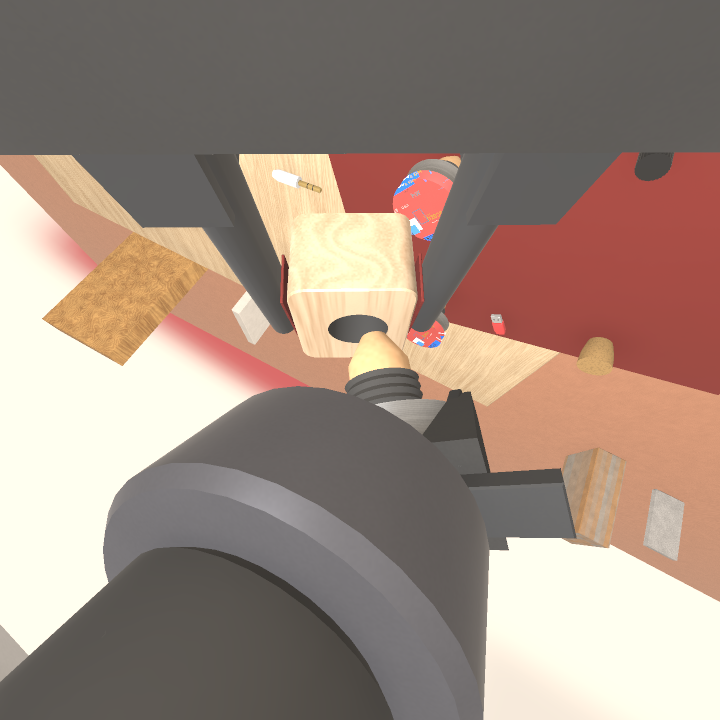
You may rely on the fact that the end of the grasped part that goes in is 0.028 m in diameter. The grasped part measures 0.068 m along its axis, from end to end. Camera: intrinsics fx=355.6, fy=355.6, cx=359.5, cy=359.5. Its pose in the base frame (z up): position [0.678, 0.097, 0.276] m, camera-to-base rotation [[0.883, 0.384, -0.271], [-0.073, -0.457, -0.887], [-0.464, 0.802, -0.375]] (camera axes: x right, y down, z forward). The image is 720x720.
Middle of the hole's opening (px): (358, 329)
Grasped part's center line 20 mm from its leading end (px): (380, 376)
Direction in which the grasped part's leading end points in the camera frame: [-0.13, -0.89, 0.44]
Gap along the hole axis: 2.5 mm
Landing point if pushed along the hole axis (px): (373, 333)

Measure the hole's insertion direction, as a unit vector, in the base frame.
[-0.48, 0.07, -0.88]

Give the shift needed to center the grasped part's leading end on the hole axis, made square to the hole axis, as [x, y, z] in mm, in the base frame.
[-6.0, 4.3, 3.7]

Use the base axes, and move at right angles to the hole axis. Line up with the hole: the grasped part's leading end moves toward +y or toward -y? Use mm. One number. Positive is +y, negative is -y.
+4.3

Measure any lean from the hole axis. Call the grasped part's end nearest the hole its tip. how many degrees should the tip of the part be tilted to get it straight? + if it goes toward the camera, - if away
+3.3°

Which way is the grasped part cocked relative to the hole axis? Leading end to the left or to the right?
Left

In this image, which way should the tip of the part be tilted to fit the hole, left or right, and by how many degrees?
Right, 6.7 degrees

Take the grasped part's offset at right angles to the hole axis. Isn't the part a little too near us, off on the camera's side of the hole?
No

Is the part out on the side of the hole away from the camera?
Yes
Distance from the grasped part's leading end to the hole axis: 8.3 mm
